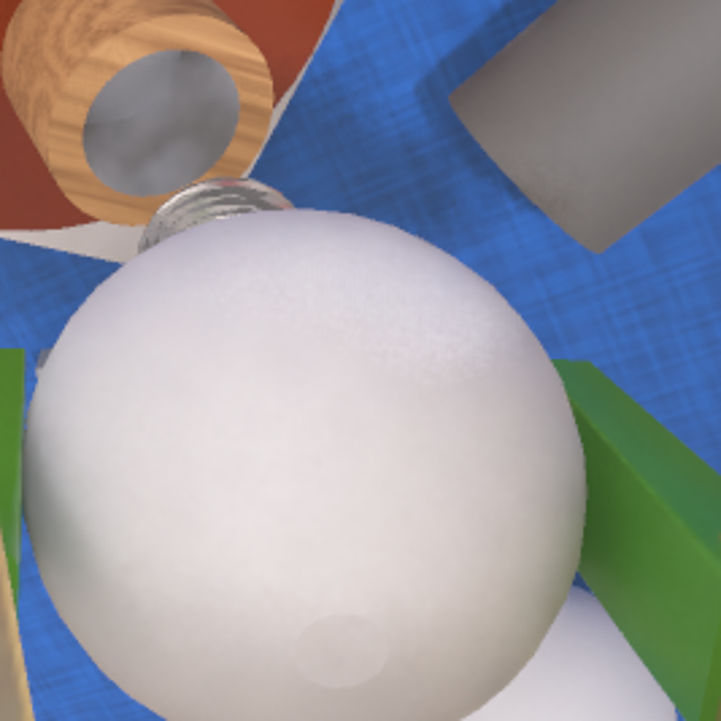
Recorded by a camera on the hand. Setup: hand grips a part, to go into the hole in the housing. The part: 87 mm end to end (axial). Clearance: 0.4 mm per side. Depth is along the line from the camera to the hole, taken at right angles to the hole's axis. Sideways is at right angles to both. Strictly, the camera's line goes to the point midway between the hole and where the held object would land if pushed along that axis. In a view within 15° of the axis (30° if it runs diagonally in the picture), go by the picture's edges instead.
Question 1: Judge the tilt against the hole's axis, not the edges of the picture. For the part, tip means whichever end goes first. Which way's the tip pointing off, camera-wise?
Away from the camera.
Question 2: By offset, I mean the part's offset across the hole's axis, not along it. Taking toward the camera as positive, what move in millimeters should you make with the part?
2.6 mm
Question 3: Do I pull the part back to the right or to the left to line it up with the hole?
right
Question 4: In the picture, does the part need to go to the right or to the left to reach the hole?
It needs to go to the right.
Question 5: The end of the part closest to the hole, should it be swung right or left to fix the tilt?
It should be swung left.
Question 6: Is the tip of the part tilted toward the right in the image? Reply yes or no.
yes
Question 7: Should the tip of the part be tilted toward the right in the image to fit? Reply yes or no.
no
